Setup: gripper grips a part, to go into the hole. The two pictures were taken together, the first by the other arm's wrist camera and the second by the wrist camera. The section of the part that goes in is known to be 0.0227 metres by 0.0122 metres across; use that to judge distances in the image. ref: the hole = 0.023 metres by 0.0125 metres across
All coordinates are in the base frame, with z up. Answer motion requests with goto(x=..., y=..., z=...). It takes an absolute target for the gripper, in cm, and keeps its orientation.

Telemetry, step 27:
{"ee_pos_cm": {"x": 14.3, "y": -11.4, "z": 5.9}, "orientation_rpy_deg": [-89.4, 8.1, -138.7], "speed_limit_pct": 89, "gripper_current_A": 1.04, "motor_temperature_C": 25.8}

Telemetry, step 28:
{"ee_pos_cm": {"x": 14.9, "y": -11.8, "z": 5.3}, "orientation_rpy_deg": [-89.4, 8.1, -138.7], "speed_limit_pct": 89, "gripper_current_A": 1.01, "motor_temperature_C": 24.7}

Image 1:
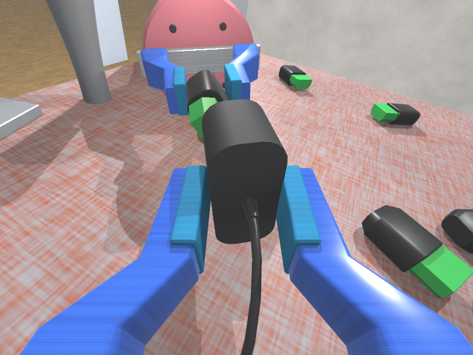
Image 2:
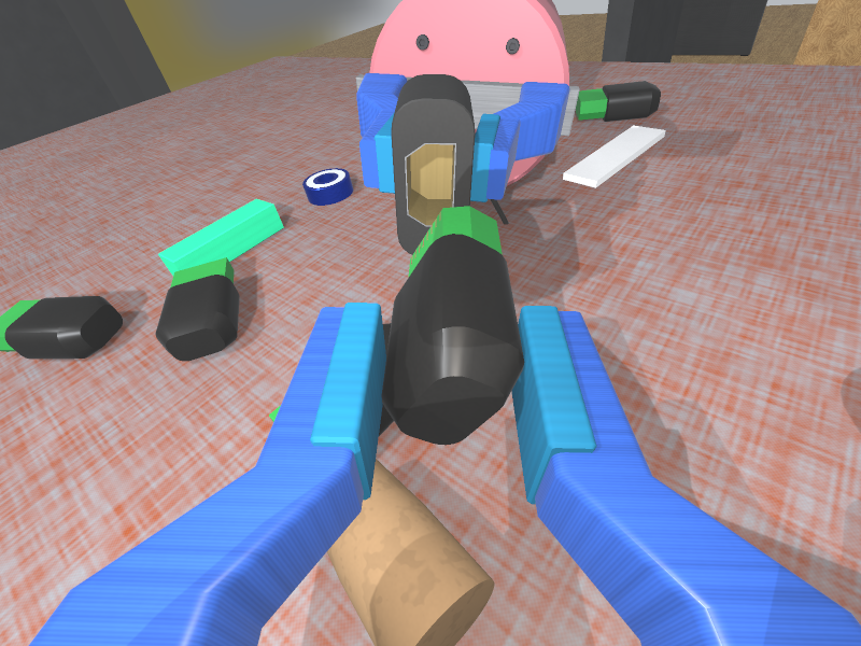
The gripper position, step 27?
{"x": 14.3, "y": -11.4, "z": 5.9}
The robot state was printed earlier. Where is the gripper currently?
{"x": 14.9, "y": -11.8, "z": 5.3}
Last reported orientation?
[-89.4, 8.1, -138.7]
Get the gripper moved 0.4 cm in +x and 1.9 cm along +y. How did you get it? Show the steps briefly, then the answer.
Now at {"x": 14.9, "y": -11.8, "z": 5.3}
Move by {"x": 0.4, "y": 1.9, "z": 0.0}
x: 14.9 + 0.4 = 15.3
y: -11.8 + 1.9 = -9.9
z: 5.3 + 0.0 = 5.3
Answer: goto(x=15.3, y=-9.9, z=5.3)
